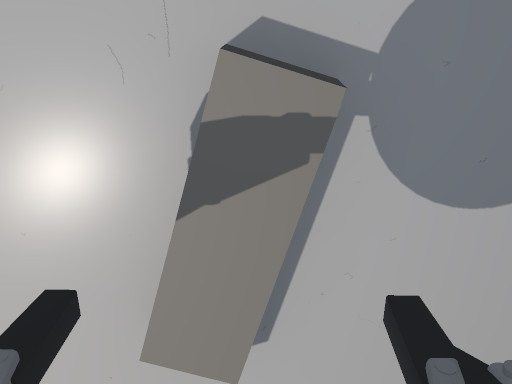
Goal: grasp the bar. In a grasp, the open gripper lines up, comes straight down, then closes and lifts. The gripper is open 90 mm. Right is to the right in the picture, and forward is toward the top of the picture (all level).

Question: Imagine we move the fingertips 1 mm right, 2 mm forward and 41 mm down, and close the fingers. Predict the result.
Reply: It's held firmly, and lifts cleanly.
